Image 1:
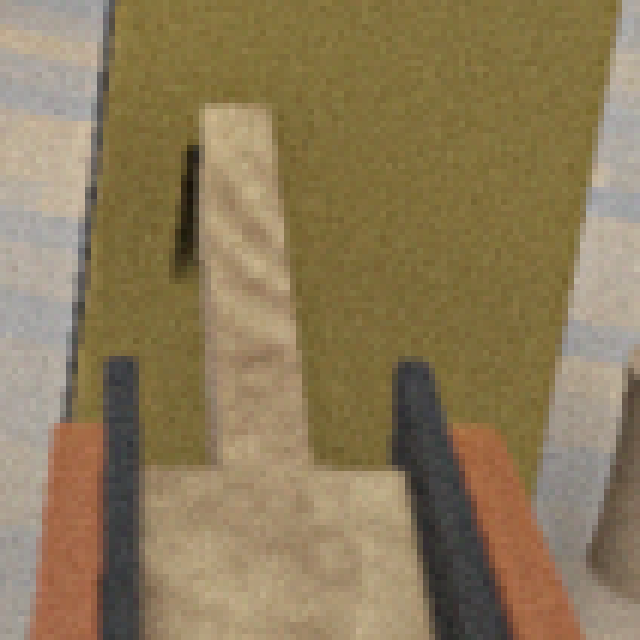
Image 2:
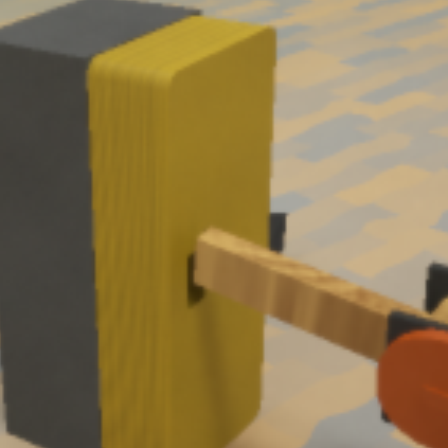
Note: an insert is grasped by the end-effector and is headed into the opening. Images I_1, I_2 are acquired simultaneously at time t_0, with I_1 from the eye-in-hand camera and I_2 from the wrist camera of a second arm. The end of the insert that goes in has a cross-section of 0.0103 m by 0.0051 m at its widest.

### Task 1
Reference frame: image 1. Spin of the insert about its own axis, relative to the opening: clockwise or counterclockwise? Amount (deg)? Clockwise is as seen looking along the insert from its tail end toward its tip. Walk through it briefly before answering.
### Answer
Across its tip, its midline runs from [200, 162] to [265, 163]
Matched to the opening, that would run from [200, 159] to [265, 165]
So it's rolled about 5° counterclockwise
Final answer: Counterclockwise, 5 degrees

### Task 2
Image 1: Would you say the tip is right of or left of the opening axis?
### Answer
Right

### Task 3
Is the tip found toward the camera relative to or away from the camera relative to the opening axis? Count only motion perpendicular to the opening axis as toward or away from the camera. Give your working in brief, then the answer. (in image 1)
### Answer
Image 1: tip at [233, 162], opening at [219, 216]
Image 2: tip at [201, 254], opening at [196, 277]
Let g be the gap along the axis, d the offset away from image 1's camera, and s the offset to the right in image 1
s ≈ 1.6 mm
In image 1 it looks -4.0 mm out along the axis: 0.42 g + 0.91 d - 0.01 s = -4.0
In image 2 it looks -0.4 mm out along the axis: 0.89 g + 0.33 d + 0.33 s = -0.4
Solving: g = 0.7 mm, d = -4.7 mm
Final answer: Toward

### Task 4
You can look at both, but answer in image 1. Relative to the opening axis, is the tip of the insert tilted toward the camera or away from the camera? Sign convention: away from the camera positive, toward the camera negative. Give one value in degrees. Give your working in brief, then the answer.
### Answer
If it were straight, the insert would be seen about 23° from end-on
It's seen about 30° from end-on
Its tail end leans 30 - 23 = 7° away from the camera, so its tip points toward the camera
Final answer: -7

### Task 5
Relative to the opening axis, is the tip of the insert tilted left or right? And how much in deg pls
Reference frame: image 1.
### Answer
Right, 1 degree

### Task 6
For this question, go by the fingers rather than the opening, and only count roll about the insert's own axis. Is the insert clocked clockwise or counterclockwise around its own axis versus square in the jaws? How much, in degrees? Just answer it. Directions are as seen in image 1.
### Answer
0 degrees

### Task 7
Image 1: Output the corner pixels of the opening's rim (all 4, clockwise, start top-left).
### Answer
[186, 144], [269, 152], [251, 288], [170, 280]

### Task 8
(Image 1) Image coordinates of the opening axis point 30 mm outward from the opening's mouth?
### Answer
[239, 412]

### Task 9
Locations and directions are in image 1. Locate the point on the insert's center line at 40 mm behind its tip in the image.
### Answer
[260, 507]

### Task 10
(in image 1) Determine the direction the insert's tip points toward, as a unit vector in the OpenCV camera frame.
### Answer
[0.00, -0.39, 0.92]

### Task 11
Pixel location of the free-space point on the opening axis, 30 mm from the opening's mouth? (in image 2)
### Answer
[340, 320]

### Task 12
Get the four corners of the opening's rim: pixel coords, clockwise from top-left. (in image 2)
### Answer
[187, 256], [205, 243], [204, 297], [187, 310]

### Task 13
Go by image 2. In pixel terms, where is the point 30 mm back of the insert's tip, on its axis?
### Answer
[344, 314]

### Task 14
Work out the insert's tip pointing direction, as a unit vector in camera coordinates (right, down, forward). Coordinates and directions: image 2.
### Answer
[-0.80, -0.36, 0.48]

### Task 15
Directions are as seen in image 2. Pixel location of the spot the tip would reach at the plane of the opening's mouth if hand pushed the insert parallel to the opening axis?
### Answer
[197, 253]

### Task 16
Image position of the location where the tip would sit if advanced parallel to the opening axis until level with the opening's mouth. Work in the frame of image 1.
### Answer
[232, 158]

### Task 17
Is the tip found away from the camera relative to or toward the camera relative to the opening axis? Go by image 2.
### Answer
Toward

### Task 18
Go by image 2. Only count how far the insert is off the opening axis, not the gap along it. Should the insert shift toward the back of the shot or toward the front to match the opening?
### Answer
Toward the back
